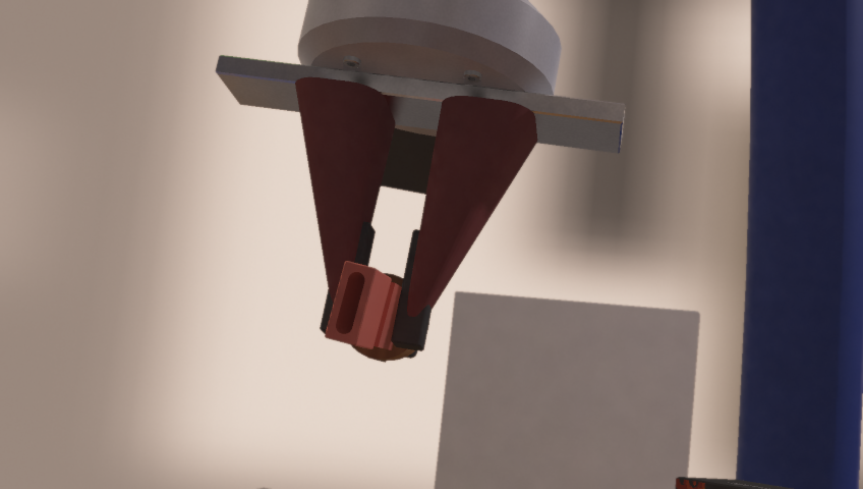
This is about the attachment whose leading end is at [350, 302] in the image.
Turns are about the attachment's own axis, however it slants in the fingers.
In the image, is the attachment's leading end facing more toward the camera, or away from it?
Toward

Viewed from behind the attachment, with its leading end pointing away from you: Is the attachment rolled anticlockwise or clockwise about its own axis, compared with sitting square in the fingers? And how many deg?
5° anticlockwise

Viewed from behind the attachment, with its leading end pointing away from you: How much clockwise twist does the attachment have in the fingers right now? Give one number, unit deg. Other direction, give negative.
-5

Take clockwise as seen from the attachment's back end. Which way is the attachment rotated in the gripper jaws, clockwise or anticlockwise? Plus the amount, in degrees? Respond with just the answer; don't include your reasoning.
5° anticlockwise
